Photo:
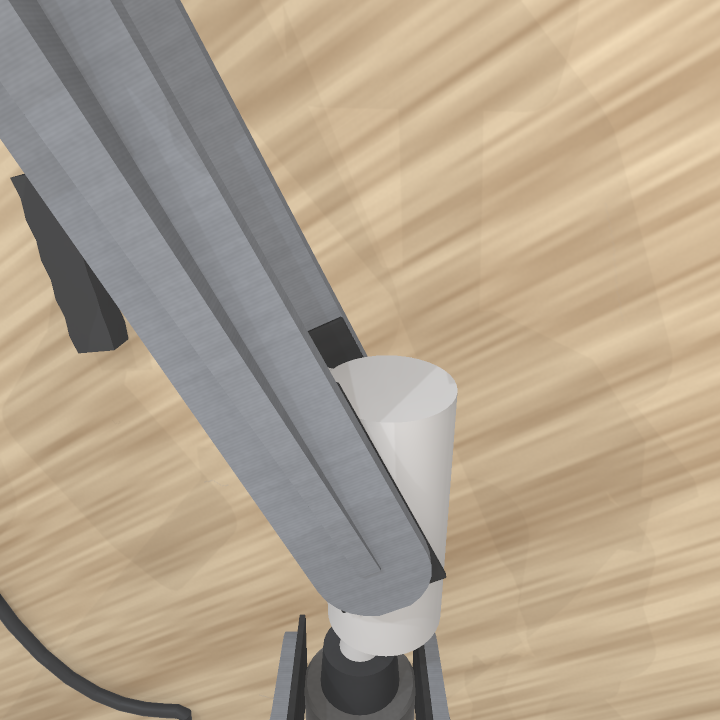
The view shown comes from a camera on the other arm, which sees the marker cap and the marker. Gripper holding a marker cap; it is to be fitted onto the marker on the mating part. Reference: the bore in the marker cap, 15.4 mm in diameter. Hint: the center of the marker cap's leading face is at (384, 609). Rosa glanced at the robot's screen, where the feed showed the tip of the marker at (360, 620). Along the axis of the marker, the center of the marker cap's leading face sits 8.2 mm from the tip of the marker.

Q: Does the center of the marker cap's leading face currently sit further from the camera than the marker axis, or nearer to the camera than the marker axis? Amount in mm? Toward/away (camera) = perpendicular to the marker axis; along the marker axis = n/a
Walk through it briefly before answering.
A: Leading end at (384, 609), marker at (360, 620)
Gap along the axis ≈ 8.2 mm
Pushed straight on, it lands at (383, 644)
Its miss has a component of 23.9 px nearer to the camera
Scale that way ≈ 4.71 px/mm
Offset = 23.9 / 4.71 = 5.1 mm
Answer: 5.1 mm nearer
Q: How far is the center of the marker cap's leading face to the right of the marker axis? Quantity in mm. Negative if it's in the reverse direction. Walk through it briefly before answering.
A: Leading end at (384, 609), marker at (360, 620)
Gap along the axis ≈ 8.2 mm
Pushed straight on, it lands at (383, 644)
Its miss has a component of 23.5 px to the right
Scale that way ≈ 5.76 px/mm
Offset = 23.5 / 5.76 = 4.1 mm
Answer: 4.1
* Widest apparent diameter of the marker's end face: 25 px
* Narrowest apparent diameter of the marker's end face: 20 px
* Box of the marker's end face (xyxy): [347, 610, 372, 630]
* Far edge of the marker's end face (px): (360, 610)
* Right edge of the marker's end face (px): (372, 620)
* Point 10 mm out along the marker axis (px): (360, 578)
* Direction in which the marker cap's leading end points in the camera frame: [0.00, 0.89, 0.46]
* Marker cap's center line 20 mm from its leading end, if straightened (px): (386, 514)
